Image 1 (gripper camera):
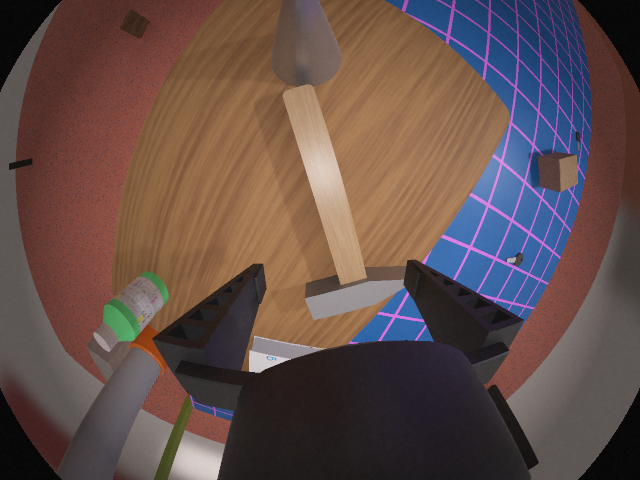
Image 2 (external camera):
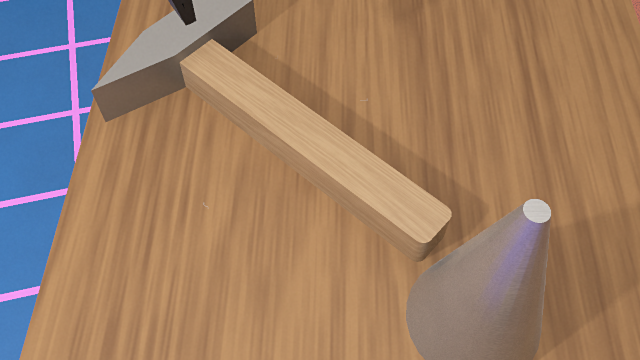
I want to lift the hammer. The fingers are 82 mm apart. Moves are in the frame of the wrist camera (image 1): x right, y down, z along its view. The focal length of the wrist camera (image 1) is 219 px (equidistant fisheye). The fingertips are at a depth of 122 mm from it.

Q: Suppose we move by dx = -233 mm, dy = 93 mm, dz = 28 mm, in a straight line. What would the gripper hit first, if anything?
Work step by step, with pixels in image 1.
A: Path of the gripper's tip: (336, 275) to (118, 341)
Height above the table: 106 mm to 108 mm
After 203 mm, a finger hits the bottle at (106, 343).
Answer: The bottle

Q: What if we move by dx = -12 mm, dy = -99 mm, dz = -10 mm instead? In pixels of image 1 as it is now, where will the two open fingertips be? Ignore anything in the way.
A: (247, 111) and (382, 108)

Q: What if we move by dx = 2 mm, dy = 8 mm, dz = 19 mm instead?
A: (275, 284) and (396, 280)
